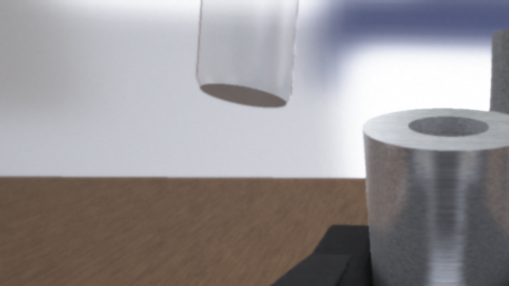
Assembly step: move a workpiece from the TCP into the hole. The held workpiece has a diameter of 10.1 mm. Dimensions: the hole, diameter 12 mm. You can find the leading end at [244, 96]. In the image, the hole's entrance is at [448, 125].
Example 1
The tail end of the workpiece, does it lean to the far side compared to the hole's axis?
Yes
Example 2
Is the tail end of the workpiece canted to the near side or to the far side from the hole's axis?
Far side
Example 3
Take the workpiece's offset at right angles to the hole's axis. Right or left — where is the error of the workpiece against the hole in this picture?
Left
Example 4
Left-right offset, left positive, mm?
25.5 mm
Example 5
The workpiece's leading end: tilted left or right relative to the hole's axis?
Left
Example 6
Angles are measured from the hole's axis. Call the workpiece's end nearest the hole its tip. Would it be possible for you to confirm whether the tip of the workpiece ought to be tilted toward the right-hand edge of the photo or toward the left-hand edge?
It ought to be tilted toward the right-hand edge.
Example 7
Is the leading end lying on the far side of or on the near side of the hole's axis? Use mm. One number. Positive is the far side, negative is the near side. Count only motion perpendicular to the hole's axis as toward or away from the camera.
-9.4
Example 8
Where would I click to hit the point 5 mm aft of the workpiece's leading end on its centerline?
[247, 52]
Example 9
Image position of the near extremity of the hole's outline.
[456, 136]
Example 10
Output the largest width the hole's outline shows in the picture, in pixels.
82
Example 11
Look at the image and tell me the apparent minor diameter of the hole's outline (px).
20
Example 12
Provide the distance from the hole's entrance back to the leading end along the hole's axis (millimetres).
6.3
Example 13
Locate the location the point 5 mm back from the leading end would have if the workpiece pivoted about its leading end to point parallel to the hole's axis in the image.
[236, 49]
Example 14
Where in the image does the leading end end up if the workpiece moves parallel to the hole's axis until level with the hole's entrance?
[254, 150]
